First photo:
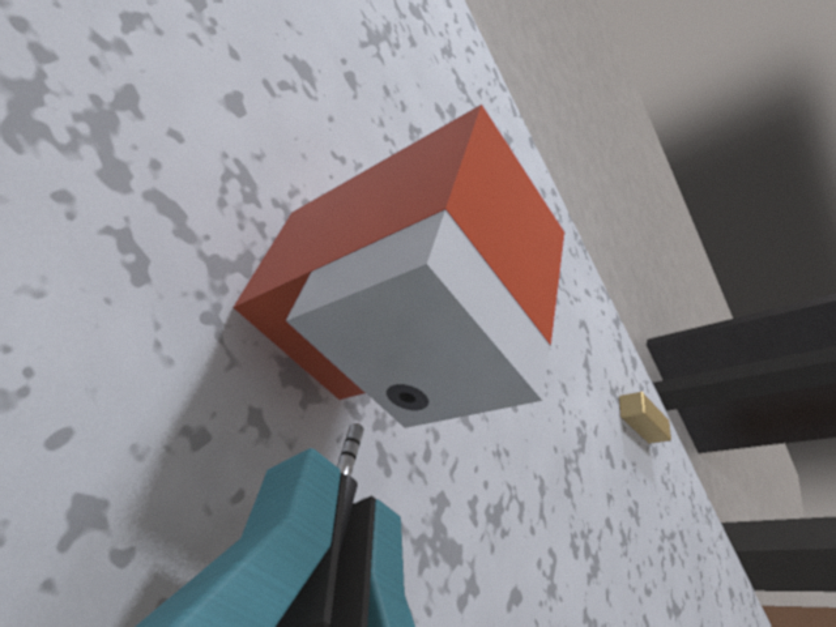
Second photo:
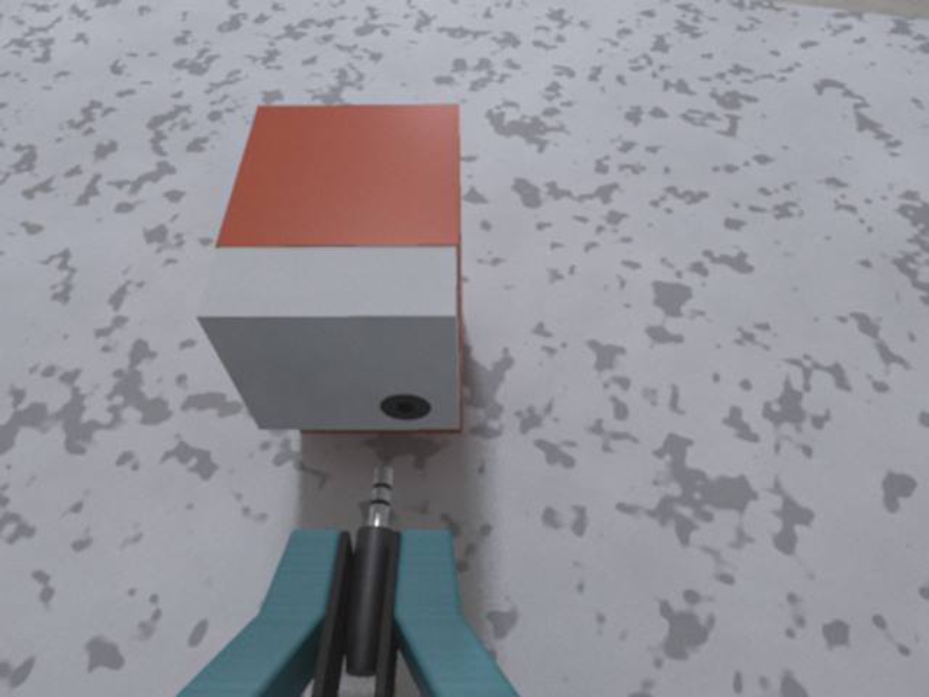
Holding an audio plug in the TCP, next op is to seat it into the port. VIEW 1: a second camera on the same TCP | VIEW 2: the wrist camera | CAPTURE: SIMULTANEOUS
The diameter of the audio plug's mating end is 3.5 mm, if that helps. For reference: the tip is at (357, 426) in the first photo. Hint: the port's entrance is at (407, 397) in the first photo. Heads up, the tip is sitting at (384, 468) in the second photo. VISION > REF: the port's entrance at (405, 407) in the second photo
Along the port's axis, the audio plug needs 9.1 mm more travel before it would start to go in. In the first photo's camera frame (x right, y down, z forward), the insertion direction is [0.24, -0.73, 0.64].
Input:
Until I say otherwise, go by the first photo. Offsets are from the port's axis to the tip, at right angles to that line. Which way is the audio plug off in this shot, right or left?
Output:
It's off to the left.
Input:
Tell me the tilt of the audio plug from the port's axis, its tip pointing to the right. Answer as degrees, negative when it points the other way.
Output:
-3
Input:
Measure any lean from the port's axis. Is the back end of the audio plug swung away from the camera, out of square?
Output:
No
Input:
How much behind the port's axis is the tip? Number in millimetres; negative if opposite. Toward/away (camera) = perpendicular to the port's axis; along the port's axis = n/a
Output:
3.4
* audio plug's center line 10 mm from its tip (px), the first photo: (345, 464)
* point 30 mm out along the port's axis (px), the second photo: (396, 560)
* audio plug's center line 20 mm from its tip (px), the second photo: (373, 565)
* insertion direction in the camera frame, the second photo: [0.00, -0.82, 0.57]
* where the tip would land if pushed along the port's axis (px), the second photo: (387, 427)
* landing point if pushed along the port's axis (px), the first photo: (369, 393)
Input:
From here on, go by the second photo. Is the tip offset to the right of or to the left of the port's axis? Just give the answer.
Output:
left
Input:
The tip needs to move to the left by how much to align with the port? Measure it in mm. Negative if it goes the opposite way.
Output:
-3.3
